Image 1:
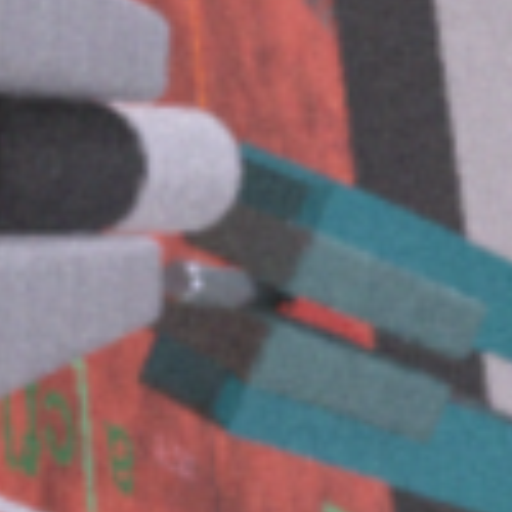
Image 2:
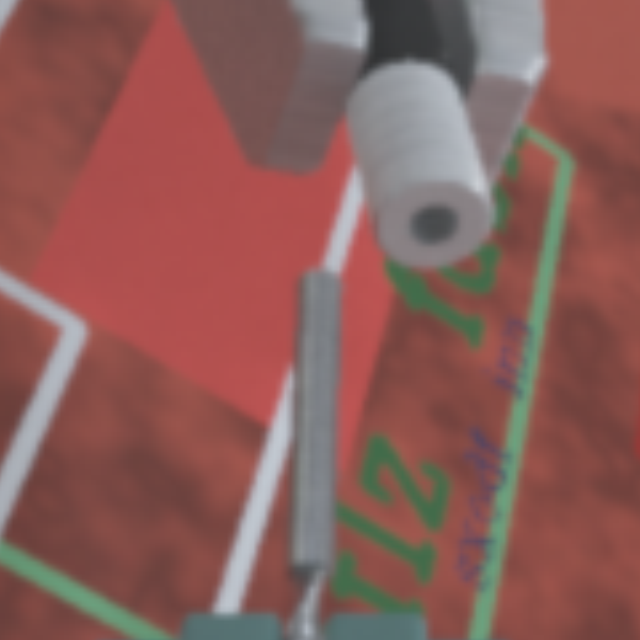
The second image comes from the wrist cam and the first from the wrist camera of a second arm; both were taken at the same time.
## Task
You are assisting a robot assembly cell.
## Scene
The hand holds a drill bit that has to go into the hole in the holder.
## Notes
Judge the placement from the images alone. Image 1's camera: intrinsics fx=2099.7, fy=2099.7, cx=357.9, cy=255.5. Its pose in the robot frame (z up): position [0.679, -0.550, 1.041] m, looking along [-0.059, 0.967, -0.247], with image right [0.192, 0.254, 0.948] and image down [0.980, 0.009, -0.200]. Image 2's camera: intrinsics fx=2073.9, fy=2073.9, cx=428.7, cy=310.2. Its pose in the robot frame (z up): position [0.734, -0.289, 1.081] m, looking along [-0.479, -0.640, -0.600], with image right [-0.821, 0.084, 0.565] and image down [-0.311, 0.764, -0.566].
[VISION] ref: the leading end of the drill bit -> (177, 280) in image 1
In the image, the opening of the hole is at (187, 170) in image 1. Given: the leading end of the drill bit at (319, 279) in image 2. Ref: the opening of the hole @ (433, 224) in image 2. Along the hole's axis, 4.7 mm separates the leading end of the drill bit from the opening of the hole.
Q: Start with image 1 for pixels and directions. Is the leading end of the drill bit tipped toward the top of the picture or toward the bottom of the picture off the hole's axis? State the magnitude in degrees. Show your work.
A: Leading end at (177, 280)
50 mm back along its center line: (277, 295)
If it were straight, that would be at (409, 263)
The difference has a component of 30.1 px toward the bottom of the picture
At about 9.69 px/mm, that's 30.1 / 9.69 = 3.1 mm
Its rear end leans asin(3.1 / 50) = 4° that way, so its leading end points toward the top of the picture
Final answer: up, 4 degrees
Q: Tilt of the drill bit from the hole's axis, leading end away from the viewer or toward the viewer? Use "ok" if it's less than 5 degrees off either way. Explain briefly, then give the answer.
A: Leading end at (177, 280)
50 mm back along its center line: (277, 295)
If it were straight, that would be at (409, 263)
The difference has a component of 124.4 px away from the viewer
At about 8.86 px/mm, that's 124.4 / 8.86 = 14.0 mm
Its rear end leans asin(14.0 / 50) = 16° that way, so its leading end points toward the viewer
Final answer: toward
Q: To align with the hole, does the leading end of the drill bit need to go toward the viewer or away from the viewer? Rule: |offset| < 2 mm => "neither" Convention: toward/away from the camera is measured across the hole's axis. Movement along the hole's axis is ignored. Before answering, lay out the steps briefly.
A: Image 1: leading end at (177, 280), hole at (187, 170)
Image 2: leading end at (319, 279), hole at (433, 224)
Let g be the gap along the axis, d the offset away from image 1's camera, and s the offset downward in image 1
s ≈ 8.6 mm
In image 1 it looks -0.6 mm out along the axis: 0.47 g - 0.88 d + 0.05 s = -0.6
In image 2 it looks 1.7 mm out along the axis: 0.66 g + 0.62 d - 0.42 s = 1.7
Solving: g = 4.6 mm, d = 3.6 mm
Final answer: toward
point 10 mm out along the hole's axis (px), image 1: (244, 172)
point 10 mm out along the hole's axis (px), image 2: (457, 312)
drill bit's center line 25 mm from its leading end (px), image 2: (308, 584)
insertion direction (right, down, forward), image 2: [-0.17, -0.67, 0.73]
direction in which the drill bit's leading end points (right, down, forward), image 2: [0.00, -0.83, 0.56]
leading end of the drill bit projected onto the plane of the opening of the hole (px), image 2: (311, 238)
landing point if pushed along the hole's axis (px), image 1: (148, 281)
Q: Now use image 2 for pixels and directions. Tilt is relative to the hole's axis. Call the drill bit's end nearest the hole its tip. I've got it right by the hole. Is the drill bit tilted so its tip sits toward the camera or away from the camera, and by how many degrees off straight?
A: Tip toward the camera, 12°
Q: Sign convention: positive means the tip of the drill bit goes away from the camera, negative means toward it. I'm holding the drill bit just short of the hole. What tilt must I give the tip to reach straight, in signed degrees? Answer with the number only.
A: 12
